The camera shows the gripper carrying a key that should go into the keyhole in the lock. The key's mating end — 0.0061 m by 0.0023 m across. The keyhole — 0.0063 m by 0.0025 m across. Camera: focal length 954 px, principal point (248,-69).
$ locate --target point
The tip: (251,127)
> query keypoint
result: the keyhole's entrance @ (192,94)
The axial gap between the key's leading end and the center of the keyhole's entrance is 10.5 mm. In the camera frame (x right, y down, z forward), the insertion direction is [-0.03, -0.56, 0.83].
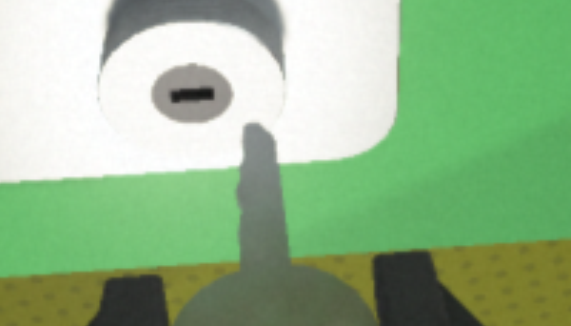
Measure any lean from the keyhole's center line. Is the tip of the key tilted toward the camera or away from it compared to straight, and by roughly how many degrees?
Toward the camera, 1.9°
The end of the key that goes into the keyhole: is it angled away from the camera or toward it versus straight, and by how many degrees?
Toward the camera, 1.9°
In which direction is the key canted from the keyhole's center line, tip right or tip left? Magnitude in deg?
Left, 2.3 degrees
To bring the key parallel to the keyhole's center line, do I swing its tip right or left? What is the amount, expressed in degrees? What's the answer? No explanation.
Right, 2.3 degrees
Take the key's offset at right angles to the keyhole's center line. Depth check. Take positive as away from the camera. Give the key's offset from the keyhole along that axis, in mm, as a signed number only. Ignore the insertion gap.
-3.9
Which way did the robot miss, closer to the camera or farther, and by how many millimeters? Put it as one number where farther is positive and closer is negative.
-3.9 mm
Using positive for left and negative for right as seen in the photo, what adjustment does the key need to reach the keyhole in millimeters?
+8.3 mm
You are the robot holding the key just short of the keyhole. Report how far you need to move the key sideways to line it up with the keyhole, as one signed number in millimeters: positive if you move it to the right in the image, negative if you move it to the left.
-8.3 mm
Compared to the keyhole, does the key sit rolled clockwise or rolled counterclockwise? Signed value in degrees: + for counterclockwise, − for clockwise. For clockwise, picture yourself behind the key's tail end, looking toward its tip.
1.9
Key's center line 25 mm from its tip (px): (267,295)
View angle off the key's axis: 47.9 degrees
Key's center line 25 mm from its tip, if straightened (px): (258,291)
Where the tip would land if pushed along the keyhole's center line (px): (249,73)
